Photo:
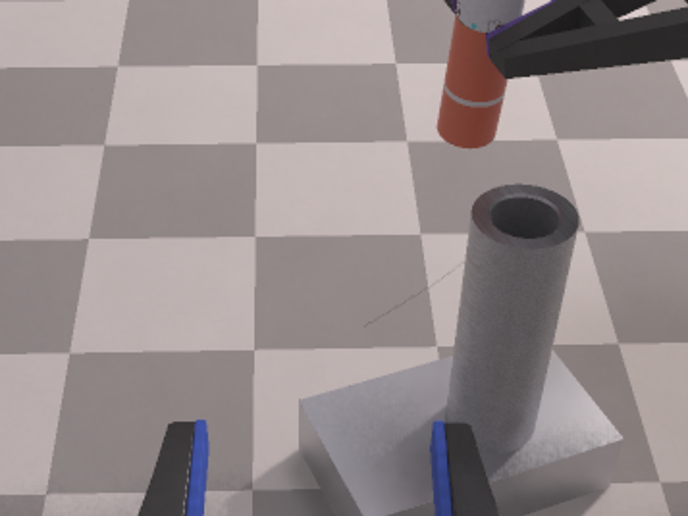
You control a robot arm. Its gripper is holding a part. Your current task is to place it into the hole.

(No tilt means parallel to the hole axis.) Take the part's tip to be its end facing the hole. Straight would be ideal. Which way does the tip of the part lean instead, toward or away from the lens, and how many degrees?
Away from the lens, 6°
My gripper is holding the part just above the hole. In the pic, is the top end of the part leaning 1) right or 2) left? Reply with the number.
1
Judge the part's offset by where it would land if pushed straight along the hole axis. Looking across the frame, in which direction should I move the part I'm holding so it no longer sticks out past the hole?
To the right.
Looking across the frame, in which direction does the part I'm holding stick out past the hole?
To the left.
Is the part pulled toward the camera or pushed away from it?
pushed
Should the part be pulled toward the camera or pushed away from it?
pulled
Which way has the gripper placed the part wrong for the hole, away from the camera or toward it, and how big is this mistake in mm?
Away from the camera, 19 mm.
